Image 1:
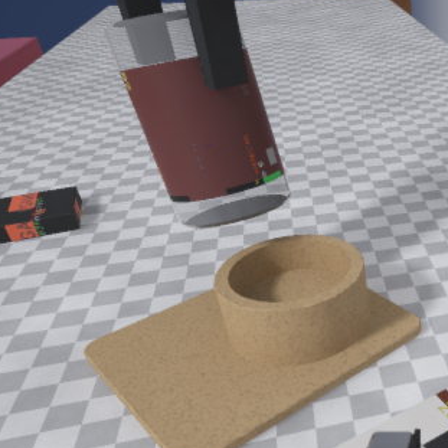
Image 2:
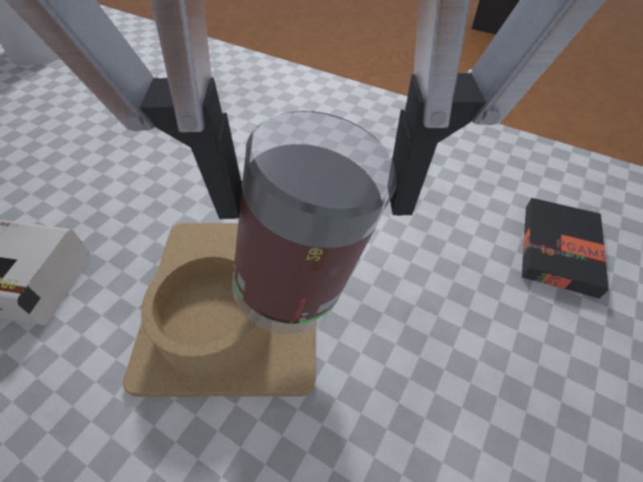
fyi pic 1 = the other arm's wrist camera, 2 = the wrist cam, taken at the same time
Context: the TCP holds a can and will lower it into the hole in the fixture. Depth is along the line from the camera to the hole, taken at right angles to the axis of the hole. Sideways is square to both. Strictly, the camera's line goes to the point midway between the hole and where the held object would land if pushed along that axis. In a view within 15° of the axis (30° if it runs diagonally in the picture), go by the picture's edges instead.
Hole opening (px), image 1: (290, 268)
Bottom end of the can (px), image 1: (238, 210)
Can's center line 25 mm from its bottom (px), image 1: (220, 159)
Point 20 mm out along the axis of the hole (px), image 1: (282, 229)
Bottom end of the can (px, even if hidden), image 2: (285, 287)
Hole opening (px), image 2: (204, 297)
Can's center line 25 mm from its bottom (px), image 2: (294, 258)
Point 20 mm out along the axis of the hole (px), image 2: (195, 276)
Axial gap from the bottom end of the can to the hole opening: 13.6 mm
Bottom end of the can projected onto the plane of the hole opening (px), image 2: (287, 300)
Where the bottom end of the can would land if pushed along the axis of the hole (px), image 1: (244, 235)
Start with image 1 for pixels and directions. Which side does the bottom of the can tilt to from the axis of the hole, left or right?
Right
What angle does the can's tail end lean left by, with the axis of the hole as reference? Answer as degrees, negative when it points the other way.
6
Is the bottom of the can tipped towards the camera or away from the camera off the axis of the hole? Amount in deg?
12° towards
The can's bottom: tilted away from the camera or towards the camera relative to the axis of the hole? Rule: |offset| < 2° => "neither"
Towards
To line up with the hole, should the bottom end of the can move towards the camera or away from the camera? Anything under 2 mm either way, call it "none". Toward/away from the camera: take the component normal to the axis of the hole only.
Towards
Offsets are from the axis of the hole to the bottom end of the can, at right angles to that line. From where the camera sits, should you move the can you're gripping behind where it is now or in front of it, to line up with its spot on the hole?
In front
